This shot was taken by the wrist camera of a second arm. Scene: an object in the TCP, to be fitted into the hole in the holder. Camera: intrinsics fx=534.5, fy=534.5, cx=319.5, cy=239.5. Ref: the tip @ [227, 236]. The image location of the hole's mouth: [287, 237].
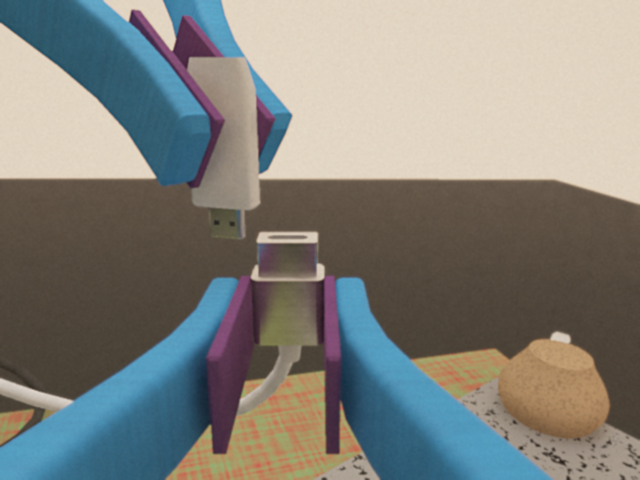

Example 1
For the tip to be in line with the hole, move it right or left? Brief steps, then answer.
Tip at [227, 236], hole at [287, 237]
Gap along the axis ≈ 0.2 mm
Pushed straight in, it lands at [228, 237]
Its miss has a component of 59.7 px left
Scale that way ≈ 4.59 px/mm
Offset = 59.7 / 4.59 = 13.0 mm
So: Right
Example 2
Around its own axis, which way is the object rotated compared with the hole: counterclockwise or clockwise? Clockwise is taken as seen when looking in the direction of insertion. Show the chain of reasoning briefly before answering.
Across its tip, its midline runs from [211, 234] to [245, 238]
Matched to the hole, that would run from [209, 236] to [246, 236]
So it's rolled about 17° clockwise
So: Clockwise
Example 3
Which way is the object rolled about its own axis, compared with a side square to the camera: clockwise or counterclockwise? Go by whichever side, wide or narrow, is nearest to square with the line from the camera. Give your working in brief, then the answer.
Across its tip, its midline runs from [211, 234] to [245, 238]
Square to the camera, that would run from [208, 237] to [246, 235]
So it's rolled about 27° clockwise
So: Clockwise
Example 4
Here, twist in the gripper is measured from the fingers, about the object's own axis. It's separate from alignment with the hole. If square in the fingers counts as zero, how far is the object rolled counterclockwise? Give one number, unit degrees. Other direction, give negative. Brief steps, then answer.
Across its tip, its midline runs from [211, 234] to [245, 238]
Square in the fingers, that would run from [217, 232] to [239, 240]
So it's rolled about 28° counterclockwise
So: +28
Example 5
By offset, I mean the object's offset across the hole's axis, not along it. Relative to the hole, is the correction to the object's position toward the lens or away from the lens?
Toward the lens
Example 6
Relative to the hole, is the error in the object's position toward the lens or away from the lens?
Away from the lens
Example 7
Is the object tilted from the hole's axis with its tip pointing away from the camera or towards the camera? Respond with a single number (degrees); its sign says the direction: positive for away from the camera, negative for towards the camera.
0
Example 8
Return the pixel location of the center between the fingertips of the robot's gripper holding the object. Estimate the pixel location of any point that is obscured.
[233, 154]
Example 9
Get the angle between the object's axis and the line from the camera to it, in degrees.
73
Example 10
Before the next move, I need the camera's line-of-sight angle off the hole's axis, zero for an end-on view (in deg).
72
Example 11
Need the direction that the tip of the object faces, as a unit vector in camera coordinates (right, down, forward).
[0.00, 0.95, 0.31]
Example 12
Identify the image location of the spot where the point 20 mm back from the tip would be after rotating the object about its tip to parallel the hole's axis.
[222, 144]
